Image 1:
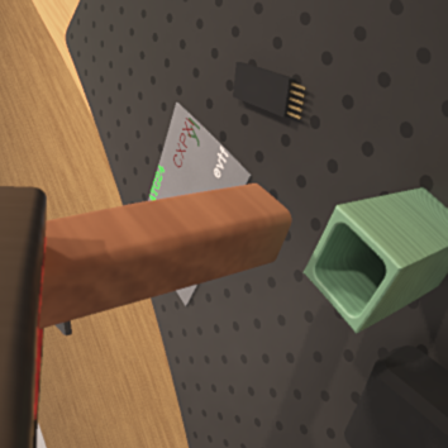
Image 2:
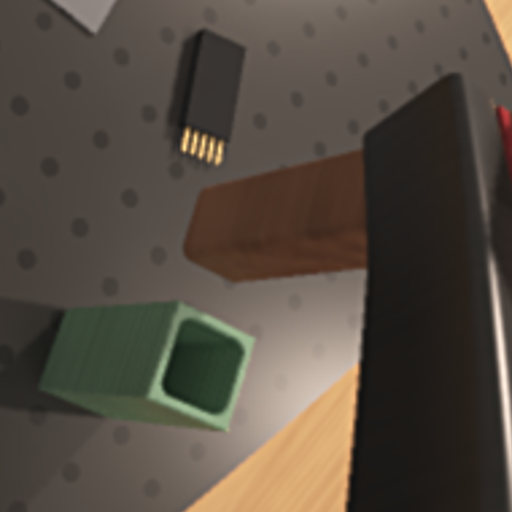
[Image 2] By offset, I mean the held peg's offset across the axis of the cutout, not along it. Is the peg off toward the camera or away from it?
away
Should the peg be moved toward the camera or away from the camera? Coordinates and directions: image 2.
toward the camera
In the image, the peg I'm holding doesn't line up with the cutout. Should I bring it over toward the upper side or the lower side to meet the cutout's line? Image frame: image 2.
lower
